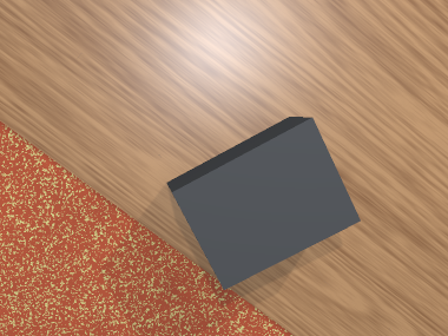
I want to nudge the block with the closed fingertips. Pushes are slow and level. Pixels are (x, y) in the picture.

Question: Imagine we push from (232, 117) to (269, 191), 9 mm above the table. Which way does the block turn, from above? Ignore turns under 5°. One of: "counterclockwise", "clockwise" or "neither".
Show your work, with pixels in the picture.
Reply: In the picture, it goes mostly down.
The center of mass is at (257, 200). Projected to the push's height, it's at (253, 197).
The push's line passes right of the center of mass.
Pushing down, right of the center of mass, turns it clockwise.
Answer: clockwise
